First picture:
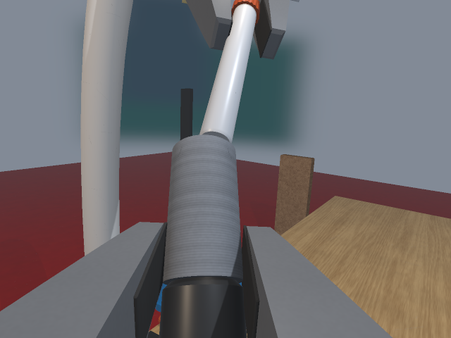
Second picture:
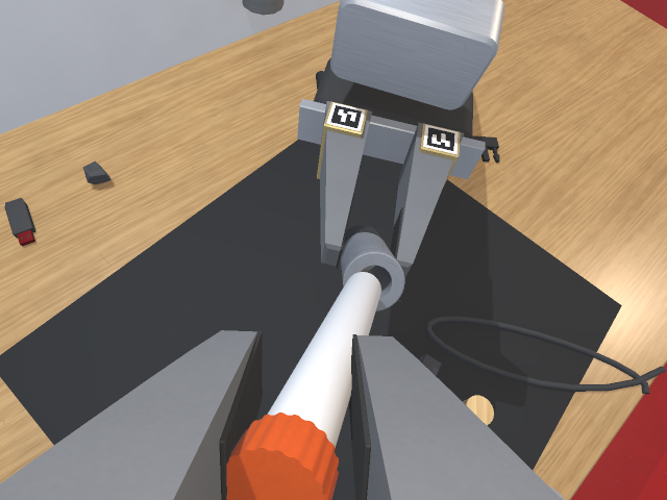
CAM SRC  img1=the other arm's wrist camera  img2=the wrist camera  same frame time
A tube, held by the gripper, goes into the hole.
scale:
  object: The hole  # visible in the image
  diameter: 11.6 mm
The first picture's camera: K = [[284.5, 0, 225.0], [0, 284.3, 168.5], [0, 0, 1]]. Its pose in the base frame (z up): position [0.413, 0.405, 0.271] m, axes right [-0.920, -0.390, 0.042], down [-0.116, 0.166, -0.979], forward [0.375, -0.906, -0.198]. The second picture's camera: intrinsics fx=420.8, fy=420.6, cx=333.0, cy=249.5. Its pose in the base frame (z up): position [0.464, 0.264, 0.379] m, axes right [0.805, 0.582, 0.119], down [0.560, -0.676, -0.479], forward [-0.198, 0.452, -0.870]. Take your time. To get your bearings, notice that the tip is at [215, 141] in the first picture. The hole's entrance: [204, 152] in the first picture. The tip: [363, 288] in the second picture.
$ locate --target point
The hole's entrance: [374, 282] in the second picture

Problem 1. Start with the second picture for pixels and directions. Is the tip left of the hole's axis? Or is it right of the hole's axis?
Left
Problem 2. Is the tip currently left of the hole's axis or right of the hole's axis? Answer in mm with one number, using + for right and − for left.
-4
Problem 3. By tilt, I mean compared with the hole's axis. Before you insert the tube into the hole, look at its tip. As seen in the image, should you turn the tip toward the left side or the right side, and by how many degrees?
The left side, 11 degrees
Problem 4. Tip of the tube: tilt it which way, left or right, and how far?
11° to the left
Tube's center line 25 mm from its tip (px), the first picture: [227, 90]
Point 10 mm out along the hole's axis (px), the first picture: [204, 127]
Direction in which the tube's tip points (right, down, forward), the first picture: [-0.16, 0.83, -0.54]
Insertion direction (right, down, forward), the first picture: [0.03, 0.87, -0.49]
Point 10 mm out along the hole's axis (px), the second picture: [377, 291]
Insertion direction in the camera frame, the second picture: [-0.01, -0.20, 0.98]
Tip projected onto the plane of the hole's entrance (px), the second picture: [362, 283]
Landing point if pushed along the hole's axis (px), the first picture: [215, 154]
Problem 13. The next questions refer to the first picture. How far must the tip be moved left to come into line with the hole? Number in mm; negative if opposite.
4
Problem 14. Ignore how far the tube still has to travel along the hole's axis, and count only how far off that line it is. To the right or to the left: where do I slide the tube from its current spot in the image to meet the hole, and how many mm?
To the left, 4 mm
